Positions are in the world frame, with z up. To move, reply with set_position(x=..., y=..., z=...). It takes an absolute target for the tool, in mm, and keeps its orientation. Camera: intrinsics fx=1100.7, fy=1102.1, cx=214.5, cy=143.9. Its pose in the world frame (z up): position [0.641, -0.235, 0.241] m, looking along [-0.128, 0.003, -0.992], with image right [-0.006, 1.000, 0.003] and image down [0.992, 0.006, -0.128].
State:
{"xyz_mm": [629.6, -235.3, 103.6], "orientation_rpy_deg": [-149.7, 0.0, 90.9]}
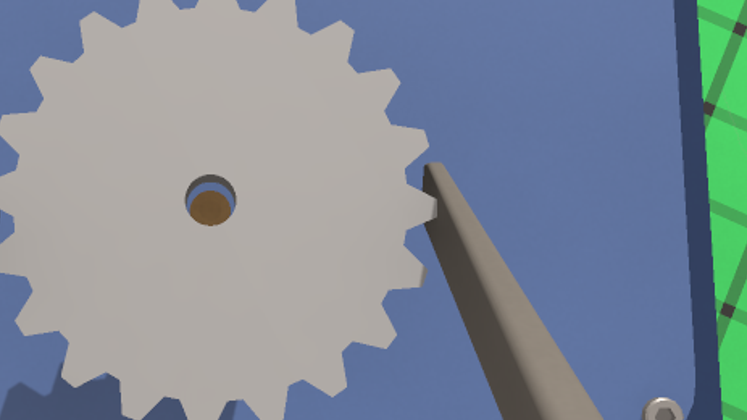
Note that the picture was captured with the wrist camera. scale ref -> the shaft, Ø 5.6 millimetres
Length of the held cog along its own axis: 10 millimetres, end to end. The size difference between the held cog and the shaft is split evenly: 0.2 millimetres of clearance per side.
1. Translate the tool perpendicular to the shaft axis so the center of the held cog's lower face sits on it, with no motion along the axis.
set_position(x=629.5, y=-235.4, z=103.6)
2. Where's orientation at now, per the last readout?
[-149.7, 0.0, 90.9]
